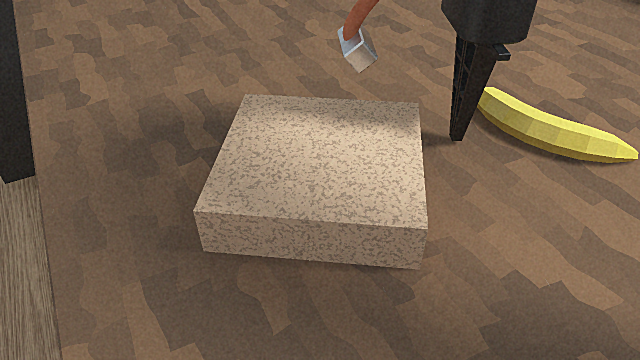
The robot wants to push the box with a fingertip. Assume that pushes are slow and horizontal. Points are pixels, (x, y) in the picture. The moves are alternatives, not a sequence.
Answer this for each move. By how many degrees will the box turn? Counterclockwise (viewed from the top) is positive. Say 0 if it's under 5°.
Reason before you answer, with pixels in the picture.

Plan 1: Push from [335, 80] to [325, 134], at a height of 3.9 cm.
Center of mass: [321, 170]
Looking along the push, its line passes 0.1 cm left of the center of mass.
That leaves almost no lever to turn it.
Answer: 0

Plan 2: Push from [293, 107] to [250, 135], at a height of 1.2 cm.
Center of mass: [321, 170]
Looking along the push, its line passes 9.8 cm right of the center of mass.
Pushing on the right turns it counterclockwise.
Answer: 17

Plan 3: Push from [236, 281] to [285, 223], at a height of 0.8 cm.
Center of mass: [321, 170]
The line of the push goes through the center of mass.
That leaves almost no lever to turn it.
Answer: 0
